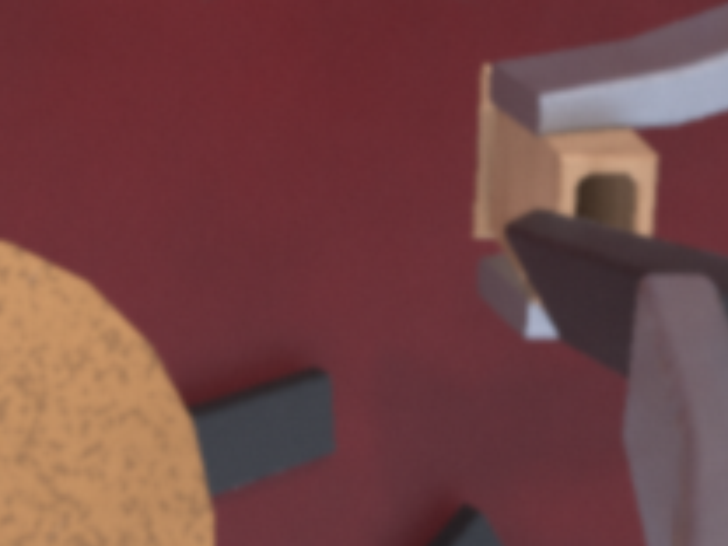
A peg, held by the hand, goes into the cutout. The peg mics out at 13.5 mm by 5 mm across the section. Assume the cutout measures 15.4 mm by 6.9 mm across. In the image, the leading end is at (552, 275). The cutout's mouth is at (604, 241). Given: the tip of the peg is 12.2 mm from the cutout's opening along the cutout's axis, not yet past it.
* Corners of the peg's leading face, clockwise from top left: (499, 226), (542, 204), (606, 324), (563, 347)
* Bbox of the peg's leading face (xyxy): [499, 204, 606, 347]
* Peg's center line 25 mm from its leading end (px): (615, 301)
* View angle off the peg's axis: 13°
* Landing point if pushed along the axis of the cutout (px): (520, 228)
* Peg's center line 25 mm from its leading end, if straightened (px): (634, 393)
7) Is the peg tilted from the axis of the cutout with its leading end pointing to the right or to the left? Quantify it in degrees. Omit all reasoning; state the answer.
Right, 4°
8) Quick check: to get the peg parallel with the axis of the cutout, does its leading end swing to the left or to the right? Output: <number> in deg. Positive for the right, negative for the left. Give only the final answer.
-4
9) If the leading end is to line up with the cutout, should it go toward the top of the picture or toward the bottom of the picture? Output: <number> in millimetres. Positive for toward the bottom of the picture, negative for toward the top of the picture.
2
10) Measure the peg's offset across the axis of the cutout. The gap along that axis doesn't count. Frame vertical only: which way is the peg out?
Toward the top
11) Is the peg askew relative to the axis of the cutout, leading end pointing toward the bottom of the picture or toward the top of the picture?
Down
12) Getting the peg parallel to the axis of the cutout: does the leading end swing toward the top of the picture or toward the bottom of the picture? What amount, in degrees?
Up, 19°
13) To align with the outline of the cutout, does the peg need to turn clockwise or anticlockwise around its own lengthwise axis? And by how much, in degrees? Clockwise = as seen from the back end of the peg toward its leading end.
Clockwise, 27°
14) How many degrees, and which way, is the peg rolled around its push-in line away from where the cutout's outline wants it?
27° counterclockwise.
